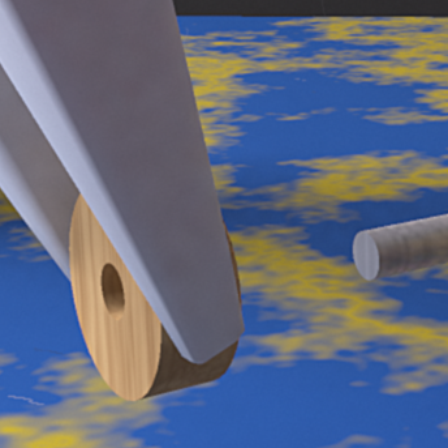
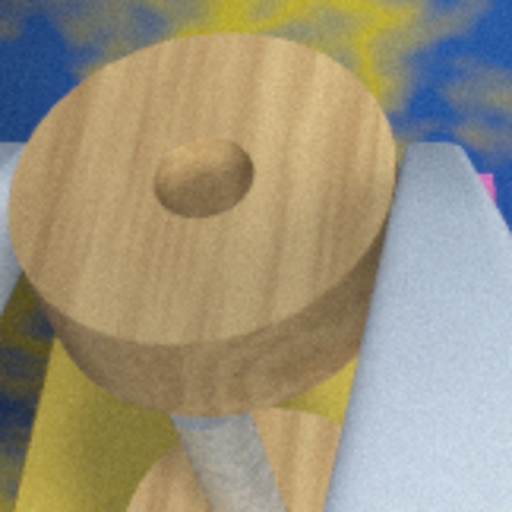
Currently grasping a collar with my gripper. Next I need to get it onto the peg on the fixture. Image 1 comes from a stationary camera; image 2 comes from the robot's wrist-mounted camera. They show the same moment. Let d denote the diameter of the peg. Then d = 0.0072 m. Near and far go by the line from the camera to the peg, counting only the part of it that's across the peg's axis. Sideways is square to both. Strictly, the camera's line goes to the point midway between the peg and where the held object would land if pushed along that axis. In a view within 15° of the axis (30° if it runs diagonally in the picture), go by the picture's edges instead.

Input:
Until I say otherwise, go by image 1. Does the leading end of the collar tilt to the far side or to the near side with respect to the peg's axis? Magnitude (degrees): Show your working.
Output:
Leading end at (192, 275)
10 mm back along its center line: (122, 289)
If it were straight, that would be at (122, 289)
The difference has a component of 0.0 px to the near side
At about 2.84 px/mm, that's 0.0 / 2.84 = 0.0 mm
Its rear end leans asin(0.0 / 10) = 0° that way
Answer: 0 degrees
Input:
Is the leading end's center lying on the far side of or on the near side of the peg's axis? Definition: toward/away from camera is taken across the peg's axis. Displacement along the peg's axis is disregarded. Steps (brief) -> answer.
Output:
Image 1: leading end at (192, 275), peg at (365, 255)
Image 2: leading end at (230, 258), peg at (204, 396)
Let g be the gap along the axis, d the offset away from image 1's camera, and s the offset downward in image 1
s ≈ -2.3 mm
In image 1 it looks 23.8 mm out along the axis: 0.87 g + 0.5 d = 23.8
In image 2 it looks 6.0 mm across the axis (right is positive): 0.99 d + 0.14 s = 6.0
Solving: g = 23.7 mm, d = 6.4 mm
Answer: Far side
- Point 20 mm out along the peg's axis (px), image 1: (239, 282)
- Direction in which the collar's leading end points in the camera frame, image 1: [0.76, -0.13, 0.63]
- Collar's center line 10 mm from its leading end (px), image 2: (207, 187)
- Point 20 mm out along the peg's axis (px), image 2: (158, 282)
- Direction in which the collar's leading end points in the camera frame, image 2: [0.00, 0.62, 0.79]
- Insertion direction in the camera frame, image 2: [0.00, 0.62, 0.79]
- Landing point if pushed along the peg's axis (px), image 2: (276, 397)
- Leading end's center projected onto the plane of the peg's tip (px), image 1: (341, 244)
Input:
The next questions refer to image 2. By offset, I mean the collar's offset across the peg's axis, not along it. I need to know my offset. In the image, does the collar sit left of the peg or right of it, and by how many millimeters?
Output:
Right of it, 6.1 mm
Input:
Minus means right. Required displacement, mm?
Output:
6.1 mm
